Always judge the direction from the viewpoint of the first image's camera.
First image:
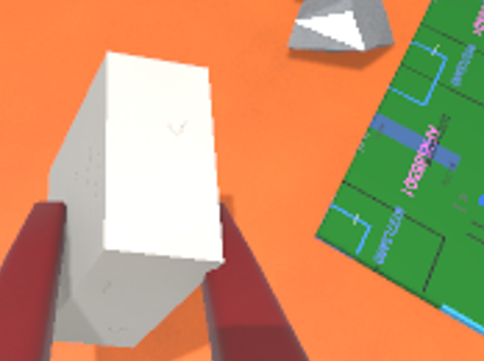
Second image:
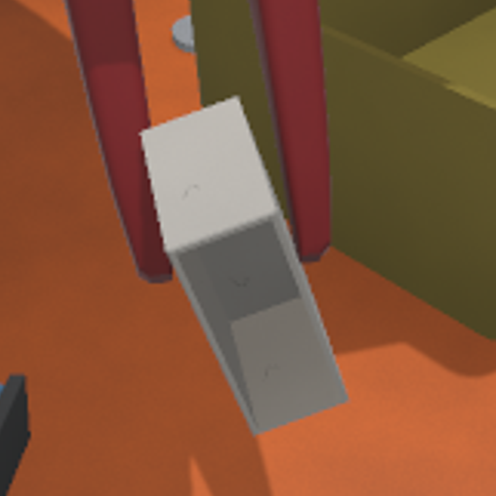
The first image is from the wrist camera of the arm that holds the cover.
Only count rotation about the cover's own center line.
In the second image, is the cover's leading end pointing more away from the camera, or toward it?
Toward
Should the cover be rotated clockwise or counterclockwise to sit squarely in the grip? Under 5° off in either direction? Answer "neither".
Counterclockwise
